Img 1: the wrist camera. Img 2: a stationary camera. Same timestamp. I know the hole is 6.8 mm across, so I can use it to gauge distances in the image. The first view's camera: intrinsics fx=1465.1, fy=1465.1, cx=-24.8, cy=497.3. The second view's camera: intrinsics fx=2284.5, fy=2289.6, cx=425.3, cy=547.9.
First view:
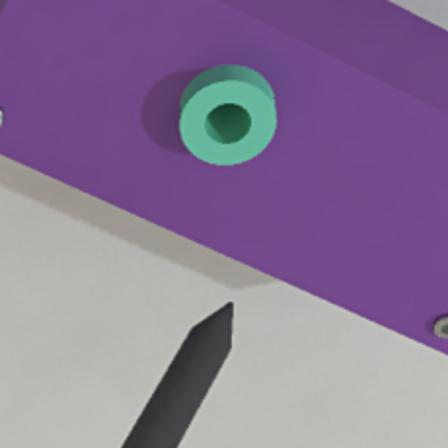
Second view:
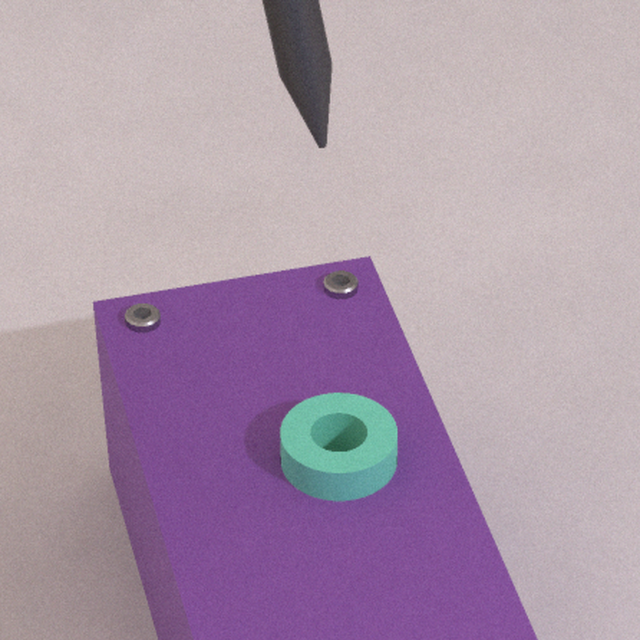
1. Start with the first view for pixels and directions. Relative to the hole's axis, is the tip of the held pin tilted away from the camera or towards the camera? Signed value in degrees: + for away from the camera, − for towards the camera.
5
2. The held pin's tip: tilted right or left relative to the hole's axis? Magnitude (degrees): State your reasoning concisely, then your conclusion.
Tip at [230, 304]
20 mm back along its center line: [179, 395]
If it were straight, that would be at [236, 407]
The difference has a component of 56.6 px left
At about 8.47 px/mm, that's 56.6 / 8.47 = 6.7 mm
Its rear end leans asin(6.7 / 20) = 20° that way, so its tip points right
=> 20 deg right
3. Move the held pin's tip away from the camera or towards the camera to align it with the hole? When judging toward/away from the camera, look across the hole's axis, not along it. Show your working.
The first view: tip at [230, 304], hole at [227, 123]
The second view: tip at [322, 146], hole at [339, 432]
Let g be the gap along the axis, d the offset away from the first view's camera, and s the offset to the right in the first view
s ≈ -1.1 mm
In the first view it looks 22.6 mm out along the axis: 0.52 g + 0.86 d = 22.6
In the second view it looks 30.3 mm out along the axis: 0.73 g - 0.52 d - 0.44 s = 30.3
Solving: g = 41.6 mm, d = 1.1 mm
=> towards
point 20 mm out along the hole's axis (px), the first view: [232, 200]
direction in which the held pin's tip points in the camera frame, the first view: [0.42, -0.63, 0.65]
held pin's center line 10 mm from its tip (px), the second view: [302, 56]
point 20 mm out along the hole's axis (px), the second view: [338, 302]
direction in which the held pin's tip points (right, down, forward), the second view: [0.18, 0.85, 0.49]
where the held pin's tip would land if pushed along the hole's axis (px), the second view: [324, 433]
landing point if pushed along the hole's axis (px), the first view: [220, 132]
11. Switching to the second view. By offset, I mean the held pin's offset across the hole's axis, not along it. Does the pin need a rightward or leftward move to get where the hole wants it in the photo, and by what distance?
Rightward, 1.7 mm
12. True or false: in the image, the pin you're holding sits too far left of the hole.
True
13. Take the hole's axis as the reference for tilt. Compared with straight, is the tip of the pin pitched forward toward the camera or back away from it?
The tip is pitched forward toward the camera.
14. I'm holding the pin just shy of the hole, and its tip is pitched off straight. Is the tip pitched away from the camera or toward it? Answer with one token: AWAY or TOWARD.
TOWARD
